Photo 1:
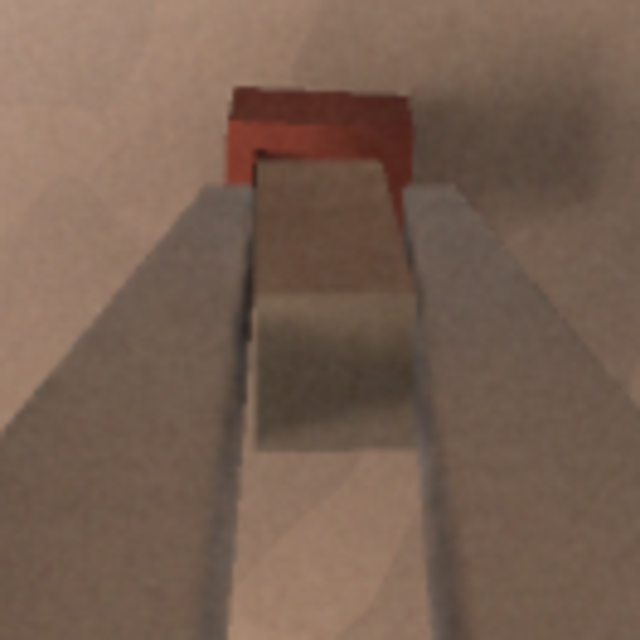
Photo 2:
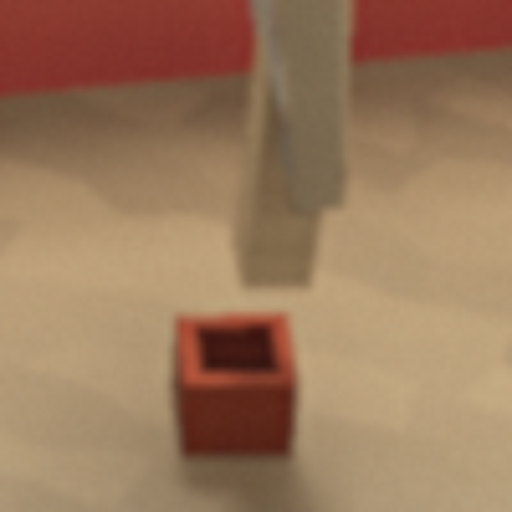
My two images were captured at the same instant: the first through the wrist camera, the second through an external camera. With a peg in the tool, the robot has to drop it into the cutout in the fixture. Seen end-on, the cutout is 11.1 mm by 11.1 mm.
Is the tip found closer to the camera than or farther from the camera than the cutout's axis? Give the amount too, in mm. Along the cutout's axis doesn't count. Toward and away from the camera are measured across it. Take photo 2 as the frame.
Farther, 0.4 mm
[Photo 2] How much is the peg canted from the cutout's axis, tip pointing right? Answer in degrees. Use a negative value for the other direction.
-2.7
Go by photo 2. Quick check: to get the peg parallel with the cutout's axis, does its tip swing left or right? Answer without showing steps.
Right
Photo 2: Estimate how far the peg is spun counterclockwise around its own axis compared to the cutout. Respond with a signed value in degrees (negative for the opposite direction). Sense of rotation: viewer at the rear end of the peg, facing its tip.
3.1
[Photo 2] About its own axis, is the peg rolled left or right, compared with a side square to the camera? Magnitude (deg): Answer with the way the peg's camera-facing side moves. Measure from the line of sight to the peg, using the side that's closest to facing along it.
Can't tell exactly from this view: probably between 8.0 deg left and 20.0 deg right. A closer look or another angle would help.
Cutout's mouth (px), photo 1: (315,216)
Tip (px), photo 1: (318,222)
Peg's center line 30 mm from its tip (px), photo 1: (332,342)
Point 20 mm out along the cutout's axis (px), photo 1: (314,293)
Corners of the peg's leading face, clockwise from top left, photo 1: (256,161), (380,160), (380,282), (256,283)
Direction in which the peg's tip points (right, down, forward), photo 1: [-0.04, -0.05, 1.00]
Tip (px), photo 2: (270,266)
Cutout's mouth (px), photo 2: (237,348)
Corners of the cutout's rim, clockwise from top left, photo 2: (193,324), (272,323), (281,372), (200,373)
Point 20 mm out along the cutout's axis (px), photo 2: (246,229)
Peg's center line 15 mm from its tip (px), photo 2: (283,178)
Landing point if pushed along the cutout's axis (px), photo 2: (264,348)
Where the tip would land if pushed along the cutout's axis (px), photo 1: (319,173)
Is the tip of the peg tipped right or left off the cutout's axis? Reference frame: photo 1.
Left
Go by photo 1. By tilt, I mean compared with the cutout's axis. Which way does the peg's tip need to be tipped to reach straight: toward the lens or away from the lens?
Toward the lens, by 2.4°.
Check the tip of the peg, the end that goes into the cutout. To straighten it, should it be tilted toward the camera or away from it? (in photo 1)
Toward the camera
